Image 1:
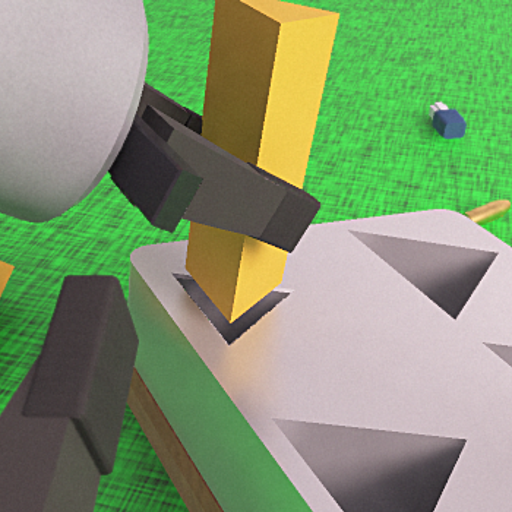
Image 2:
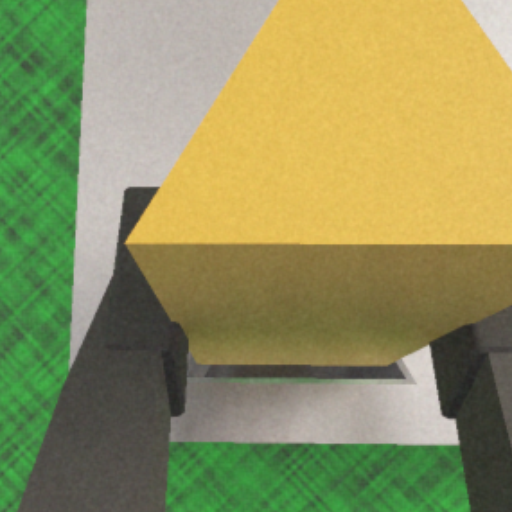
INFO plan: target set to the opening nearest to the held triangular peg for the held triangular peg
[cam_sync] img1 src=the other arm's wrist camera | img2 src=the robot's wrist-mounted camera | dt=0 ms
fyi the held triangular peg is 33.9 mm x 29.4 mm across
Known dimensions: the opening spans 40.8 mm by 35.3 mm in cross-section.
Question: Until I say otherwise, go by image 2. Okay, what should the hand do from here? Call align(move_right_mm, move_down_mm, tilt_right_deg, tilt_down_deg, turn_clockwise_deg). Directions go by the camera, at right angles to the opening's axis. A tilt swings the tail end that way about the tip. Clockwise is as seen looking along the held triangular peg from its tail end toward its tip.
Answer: align(1.1, 0.1, 0, 1, 0)
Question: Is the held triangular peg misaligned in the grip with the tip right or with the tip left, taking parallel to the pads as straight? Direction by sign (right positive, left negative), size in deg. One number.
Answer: 0
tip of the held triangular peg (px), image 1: x=232, y=290
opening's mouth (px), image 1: x=232, y=301
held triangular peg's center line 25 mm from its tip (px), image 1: x=243, y=223
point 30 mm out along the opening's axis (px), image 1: x=244, y=221
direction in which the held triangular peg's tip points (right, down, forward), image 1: [-0.19, 0.79, 0.59]
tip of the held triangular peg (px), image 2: x=291, y=311
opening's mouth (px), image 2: x=295, y=314
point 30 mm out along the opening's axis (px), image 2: x=310, y=286
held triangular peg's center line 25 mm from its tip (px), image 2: x=301, y=284
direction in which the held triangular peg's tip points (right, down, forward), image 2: [0.03, 0.21, 0.98]
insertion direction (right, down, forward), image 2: [0.03, 0.19, 0.98]
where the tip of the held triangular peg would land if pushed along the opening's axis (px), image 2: x=289, y=313
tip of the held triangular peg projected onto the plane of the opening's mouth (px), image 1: x=231, y=299
